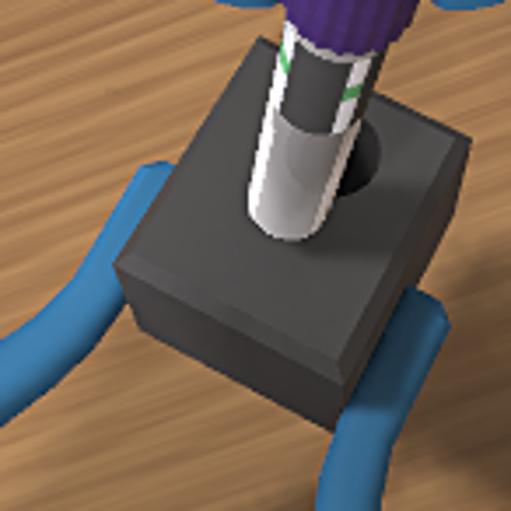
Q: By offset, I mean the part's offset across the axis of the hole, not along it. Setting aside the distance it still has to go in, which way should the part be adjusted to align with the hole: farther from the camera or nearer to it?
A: Farther
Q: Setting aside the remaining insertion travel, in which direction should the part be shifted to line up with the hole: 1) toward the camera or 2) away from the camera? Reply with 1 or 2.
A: 2
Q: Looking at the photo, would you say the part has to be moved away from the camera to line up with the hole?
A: Yes
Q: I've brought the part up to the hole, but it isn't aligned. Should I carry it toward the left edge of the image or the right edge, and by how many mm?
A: The right edge, 5.4 mm
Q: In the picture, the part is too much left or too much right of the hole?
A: Too much left
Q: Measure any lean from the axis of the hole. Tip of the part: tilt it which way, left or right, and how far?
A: 7.0° to the right
